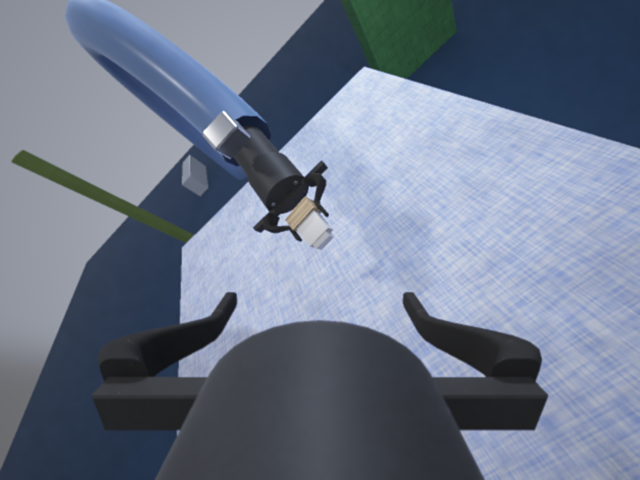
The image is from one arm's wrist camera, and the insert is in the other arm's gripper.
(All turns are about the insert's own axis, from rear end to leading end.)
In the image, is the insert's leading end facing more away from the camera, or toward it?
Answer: toward
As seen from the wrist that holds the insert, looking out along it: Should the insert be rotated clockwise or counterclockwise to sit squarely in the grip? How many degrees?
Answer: counterclockwise, 7.8°
